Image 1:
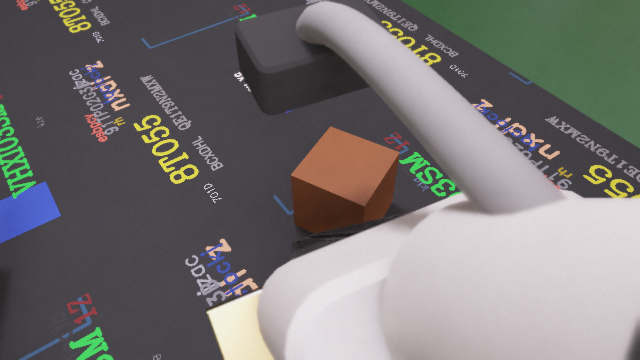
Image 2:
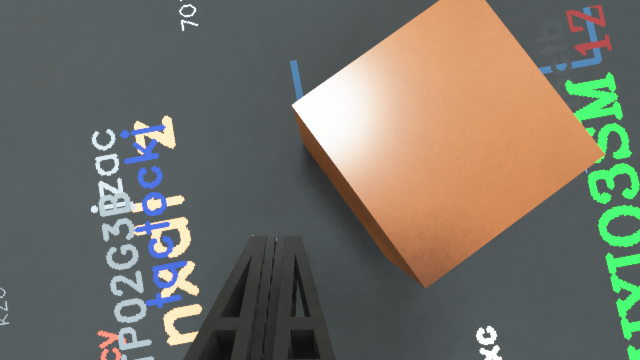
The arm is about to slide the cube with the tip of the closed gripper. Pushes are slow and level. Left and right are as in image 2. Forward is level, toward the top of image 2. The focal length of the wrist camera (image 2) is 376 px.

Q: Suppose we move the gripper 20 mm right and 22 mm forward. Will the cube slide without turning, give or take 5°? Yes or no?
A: No

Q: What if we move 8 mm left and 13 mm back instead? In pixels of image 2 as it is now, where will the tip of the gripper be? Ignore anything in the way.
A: (244, 299)
